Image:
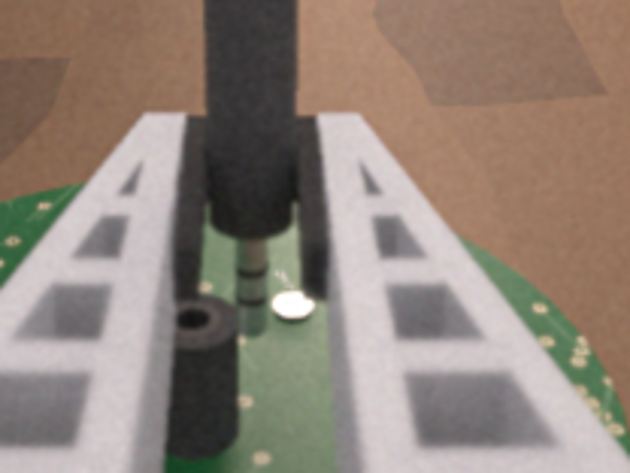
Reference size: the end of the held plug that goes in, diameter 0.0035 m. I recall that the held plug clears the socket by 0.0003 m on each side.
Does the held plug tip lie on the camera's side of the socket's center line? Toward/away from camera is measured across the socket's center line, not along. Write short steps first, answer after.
Leading end at (251, 331), socket at (192, 319)
Gap along the axis ≈ 1.6 mm
Pushed straight in, it lands at (251, 343)
Its miss has a component of 24.7 px towards the camera
Scale that way ≈ 5.73 px/mm
Offset = 24.7 / 5.73 = 4.3 mm
Answer: Yes

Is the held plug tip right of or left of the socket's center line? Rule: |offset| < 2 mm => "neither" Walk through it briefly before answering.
Leading end at (251, 331), socket at (192, 319)
Gap along the axis ≈ 1.6 mm
Pushed straight in, it lands at (251, 343)
Its miss has a component of 59.0 px right
Scale that way ≈ 9.29 px/mm
Offset = 59.0 / 9.29 = 6.4 mm
Answer: Right

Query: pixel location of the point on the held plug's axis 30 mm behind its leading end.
(251, 73)

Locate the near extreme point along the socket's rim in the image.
(192, 331)

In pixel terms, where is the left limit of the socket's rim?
(173, 320)

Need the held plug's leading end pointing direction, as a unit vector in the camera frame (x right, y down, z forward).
[0.00, 0.92, 0.40]

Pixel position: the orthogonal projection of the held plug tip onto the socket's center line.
(192, 307)

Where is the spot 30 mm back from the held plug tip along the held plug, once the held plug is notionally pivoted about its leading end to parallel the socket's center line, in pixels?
(251, 73)
